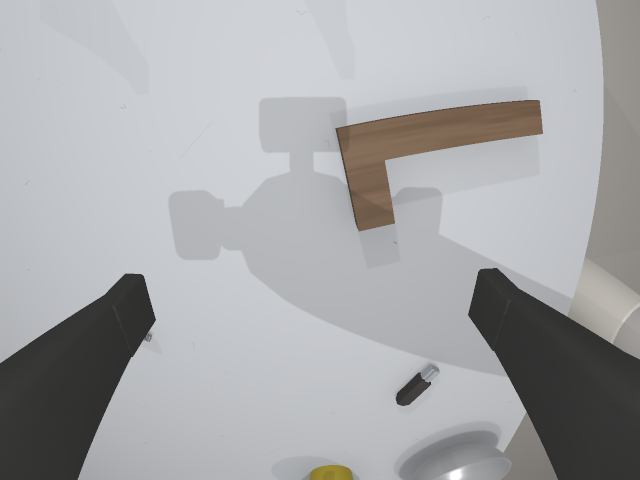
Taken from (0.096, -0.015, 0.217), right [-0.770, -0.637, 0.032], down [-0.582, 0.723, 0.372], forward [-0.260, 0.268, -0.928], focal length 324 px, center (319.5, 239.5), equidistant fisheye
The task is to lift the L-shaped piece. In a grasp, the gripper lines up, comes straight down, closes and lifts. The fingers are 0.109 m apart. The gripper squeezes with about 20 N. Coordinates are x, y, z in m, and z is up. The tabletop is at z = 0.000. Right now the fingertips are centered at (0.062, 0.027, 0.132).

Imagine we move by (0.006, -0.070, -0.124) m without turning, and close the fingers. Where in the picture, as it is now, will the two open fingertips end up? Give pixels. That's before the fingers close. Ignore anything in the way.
(286, 111) and (450, 117)

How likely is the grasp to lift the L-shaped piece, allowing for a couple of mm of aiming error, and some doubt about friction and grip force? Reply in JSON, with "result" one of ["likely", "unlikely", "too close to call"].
{"result": "unlikely"}

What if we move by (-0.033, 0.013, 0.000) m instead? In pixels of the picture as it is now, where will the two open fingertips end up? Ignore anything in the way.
(214, 369) and (491, 355)

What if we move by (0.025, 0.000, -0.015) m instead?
(116, 238) and (413, 234)

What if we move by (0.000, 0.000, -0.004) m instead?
(155, 291) and (467, 287)

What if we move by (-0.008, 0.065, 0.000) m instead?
(118, 394) and (359, 409)
